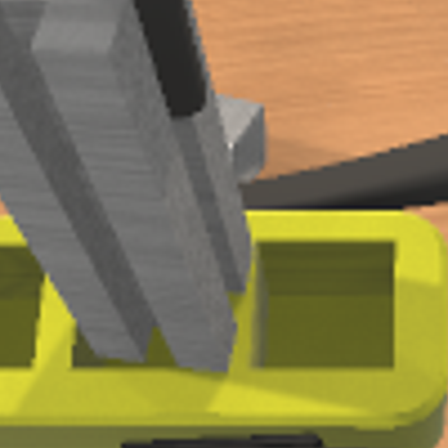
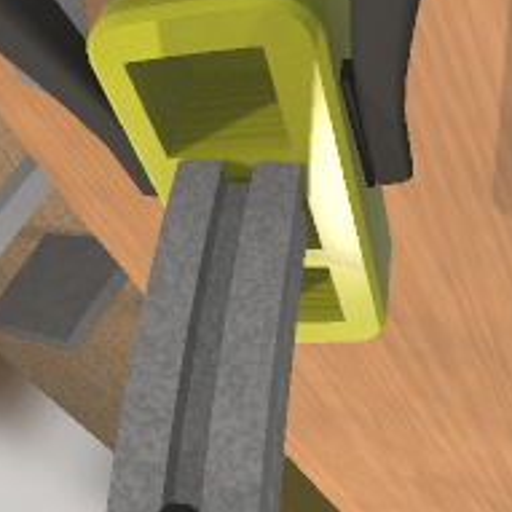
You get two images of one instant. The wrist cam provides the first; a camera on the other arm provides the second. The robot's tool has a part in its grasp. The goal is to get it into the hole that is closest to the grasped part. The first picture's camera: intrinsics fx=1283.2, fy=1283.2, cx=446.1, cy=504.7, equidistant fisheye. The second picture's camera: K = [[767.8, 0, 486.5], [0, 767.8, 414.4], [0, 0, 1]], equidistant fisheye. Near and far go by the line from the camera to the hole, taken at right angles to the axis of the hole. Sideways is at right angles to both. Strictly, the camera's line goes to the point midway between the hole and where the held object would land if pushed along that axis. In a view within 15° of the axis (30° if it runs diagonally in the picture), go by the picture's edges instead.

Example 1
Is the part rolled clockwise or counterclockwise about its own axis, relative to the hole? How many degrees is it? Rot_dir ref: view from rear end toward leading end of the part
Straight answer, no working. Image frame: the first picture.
8° clockwise
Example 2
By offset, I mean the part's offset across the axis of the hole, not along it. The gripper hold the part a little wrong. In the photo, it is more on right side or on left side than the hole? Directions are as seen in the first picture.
Right side
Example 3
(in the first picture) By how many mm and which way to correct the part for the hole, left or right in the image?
4 mm left
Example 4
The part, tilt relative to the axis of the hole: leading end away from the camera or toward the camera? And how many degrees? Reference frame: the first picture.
0°
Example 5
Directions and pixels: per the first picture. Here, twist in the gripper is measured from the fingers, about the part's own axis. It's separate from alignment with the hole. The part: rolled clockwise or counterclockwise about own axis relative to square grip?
clockwise
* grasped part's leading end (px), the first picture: [175, 301]
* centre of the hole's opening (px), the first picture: [144, 303]
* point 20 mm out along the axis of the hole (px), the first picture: [118, 242]
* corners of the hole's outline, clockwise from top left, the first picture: [84, 242], [218, 240], [209, 368], [70, 369]
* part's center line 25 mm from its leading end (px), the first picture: [143, 224]
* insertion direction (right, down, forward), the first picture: [-0.03, 0.27, 0.96]
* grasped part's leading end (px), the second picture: [245, 200]
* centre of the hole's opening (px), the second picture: [253, 215]
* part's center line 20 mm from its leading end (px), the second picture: [227, 302]
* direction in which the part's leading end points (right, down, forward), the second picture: [-0.01, -0.92, 0.38]
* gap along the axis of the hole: 0.000 m
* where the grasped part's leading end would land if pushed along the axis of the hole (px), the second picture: [246, 198]
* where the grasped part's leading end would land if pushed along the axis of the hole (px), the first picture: [176, 303]
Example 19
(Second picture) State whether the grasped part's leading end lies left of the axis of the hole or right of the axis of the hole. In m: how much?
0.002 m left
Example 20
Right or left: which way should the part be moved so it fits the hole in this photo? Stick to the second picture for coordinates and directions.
right
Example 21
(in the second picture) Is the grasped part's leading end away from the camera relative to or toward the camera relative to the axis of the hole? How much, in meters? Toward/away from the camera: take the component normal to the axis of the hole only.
0.004 m toward
